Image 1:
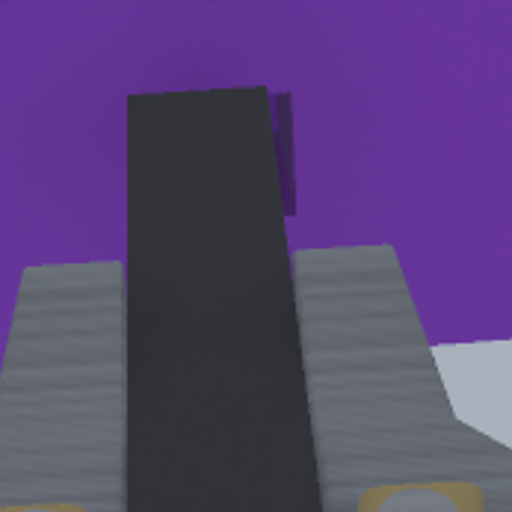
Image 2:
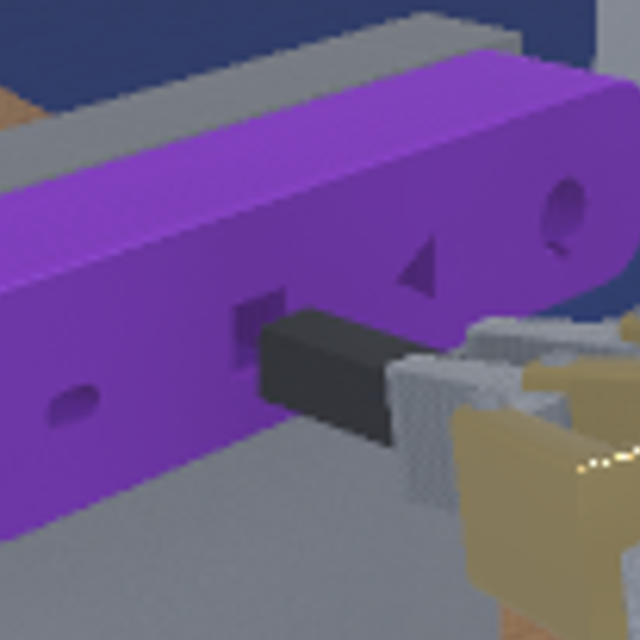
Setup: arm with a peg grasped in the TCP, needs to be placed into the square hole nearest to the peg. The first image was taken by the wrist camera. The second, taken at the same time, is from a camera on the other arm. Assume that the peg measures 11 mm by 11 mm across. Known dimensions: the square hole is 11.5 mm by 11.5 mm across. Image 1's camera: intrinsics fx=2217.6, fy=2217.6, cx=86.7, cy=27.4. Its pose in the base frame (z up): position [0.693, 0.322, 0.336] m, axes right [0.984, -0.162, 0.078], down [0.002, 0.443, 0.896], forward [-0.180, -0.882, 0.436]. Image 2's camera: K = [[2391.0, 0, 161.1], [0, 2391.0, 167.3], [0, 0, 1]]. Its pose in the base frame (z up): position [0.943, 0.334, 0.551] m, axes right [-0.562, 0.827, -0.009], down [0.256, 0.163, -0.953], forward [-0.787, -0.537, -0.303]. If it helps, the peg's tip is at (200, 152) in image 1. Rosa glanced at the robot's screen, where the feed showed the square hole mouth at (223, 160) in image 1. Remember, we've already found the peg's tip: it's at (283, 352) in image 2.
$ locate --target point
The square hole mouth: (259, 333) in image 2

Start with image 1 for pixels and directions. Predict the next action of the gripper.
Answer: Swing the peg's tail end 2° right, pivoting on its tip. Move the peg 2 mm right and 3 mm away from the camera. Then slide it straight in.
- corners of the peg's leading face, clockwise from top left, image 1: (126, 94), (266, 85), (273, 208), (136, 217)
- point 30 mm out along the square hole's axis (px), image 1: (259, 373)
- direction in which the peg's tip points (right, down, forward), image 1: [0.02, -0.41, 0.91]
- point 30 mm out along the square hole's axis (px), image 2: (423, 390)
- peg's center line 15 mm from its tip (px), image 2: (366, 381)
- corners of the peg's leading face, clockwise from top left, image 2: (259, 327), (309, 306), (307, 376), (257, 398)
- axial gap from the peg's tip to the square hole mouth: 3 mm
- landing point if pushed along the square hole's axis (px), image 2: (268, 346)
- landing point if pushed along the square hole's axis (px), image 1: (198, 135)

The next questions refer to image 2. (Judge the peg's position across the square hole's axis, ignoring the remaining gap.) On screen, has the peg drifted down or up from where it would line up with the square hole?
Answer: Down
